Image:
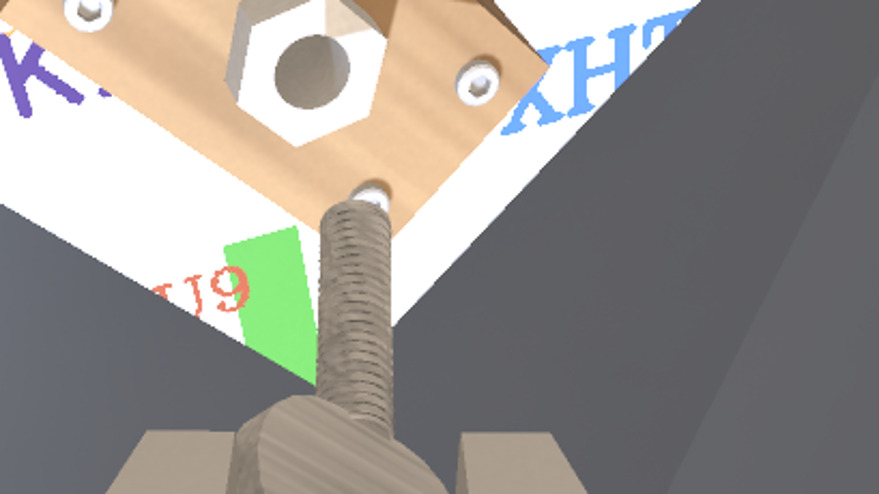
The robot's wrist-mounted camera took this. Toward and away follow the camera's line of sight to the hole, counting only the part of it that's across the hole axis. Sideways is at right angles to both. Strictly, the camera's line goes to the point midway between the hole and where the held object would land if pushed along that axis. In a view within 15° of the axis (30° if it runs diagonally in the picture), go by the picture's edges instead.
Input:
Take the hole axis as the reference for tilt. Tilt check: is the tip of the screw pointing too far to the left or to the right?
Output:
right
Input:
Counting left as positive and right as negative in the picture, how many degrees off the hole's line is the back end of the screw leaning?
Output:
21°
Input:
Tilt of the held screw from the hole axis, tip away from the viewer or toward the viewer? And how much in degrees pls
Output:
5° toward
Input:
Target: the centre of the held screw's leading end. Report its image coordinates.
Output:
(355, 223)
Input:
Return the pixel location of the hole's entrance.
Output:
(312, 72)
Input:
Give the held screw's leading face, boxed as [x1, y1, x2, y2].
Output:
[320, 198, 390, 248]
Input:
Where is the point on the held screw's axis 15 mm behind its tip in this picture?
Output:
(354, 367)
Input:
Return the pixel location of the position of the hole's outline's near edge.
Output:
(294, 41)
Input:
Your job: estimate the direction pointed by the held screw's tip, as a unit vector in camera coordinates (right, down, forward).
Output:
[0.01, -0.85, 0.53]
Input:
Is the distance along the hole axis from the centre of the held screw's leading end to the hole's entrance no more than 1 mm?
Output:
no
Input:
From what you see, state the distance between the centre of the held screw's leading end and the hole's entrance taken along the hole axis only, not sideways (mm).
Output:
19.5
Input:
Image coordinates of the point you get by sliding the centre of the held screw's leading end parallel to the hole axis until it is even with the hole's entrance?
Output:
(294, 112)
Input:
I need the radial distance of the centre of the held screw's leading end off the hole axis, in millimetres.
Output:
4.0
